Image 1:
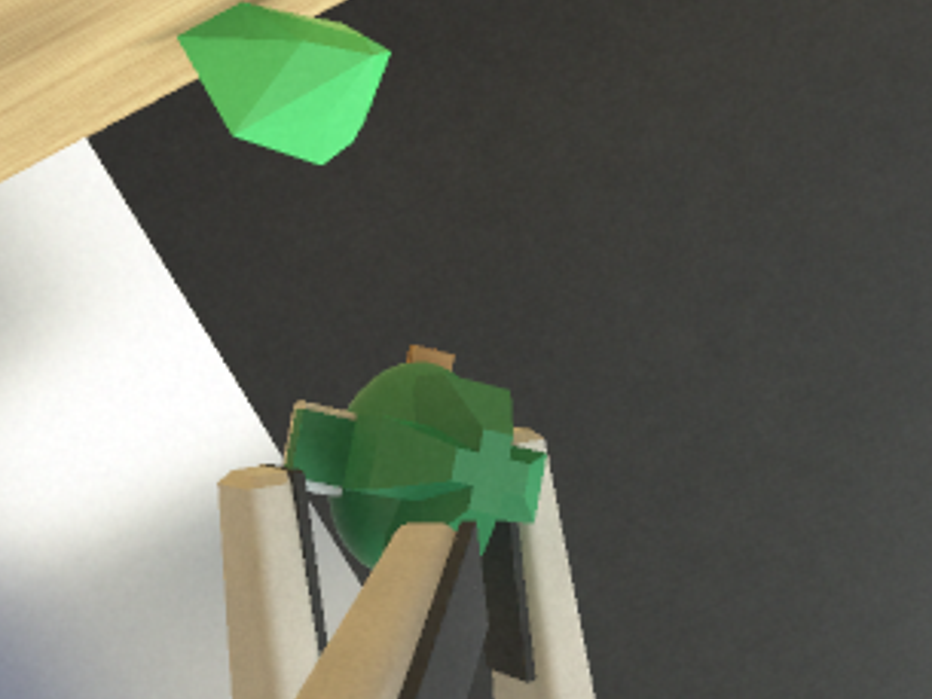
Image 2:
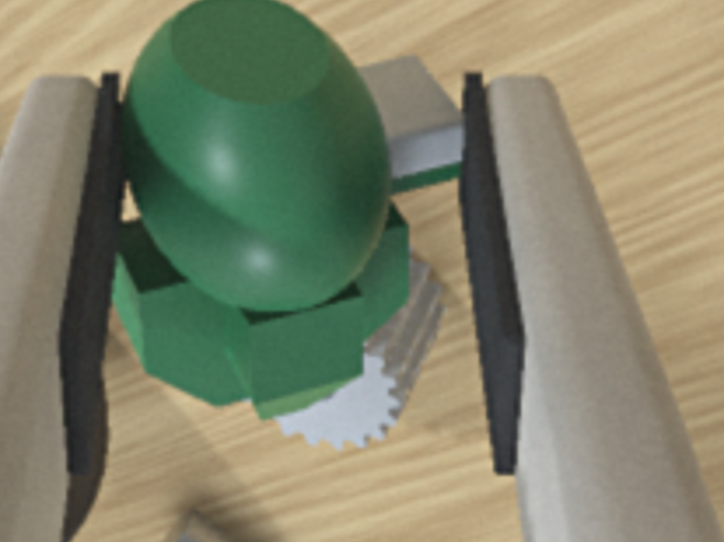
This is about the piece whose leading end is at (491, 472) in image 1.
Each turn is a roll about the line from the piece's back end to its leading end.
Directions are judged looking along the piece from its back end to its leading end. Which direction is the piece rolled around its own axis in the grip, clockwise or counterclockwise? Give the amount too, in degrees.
Counterclockwise, 21 degrees
